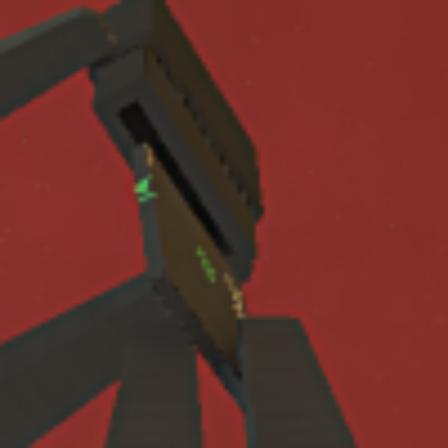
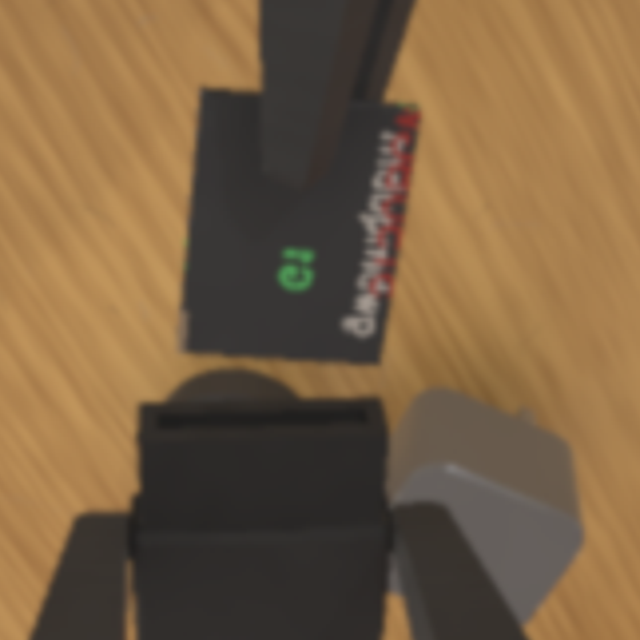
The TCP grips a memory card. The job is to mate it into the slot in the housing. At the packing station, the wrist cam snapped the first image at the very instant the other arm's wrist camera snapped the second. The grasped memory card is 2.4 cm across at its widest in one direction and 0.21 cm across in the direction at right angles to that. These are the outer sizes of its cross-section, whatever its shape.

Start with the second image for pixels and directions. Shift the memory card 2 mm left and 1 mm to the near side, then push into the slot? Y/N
No. Tilt the memory card's tail end 6° left and 3° to the near side, pivoting on its leading end. Then make that move, and slide it straight in.
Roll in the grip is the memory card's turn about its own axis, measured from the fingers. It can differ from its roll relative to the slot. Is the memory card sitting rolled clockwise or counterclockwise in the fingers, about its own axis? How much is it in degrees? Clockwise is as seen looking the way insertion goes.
31° counterclockwise
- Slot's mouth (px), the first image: [176, 183]
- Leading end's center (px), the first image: [187, 218]
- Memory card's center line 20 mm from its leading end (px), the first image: [202, 299]
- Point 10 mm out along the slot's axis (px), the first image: [175, 214]
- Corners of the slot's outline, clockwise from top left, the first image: [115, 112], [136, 100], [234, 251], [213, 262]
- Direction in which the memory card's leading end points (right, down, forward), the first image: [-0.09, -0.33, 0.94]
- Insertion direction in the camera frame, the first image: [0.00, -0.26, 0.96]
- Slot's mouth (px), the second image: [262, 418]
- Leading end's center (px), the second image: [278, 356]
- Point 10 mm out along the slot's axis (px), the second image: [263, 348]
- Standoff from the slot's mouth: 8 mm
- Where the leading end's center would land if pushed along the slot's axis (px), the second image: [277, 415]
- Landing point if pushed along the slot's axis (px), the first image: [187, 192]
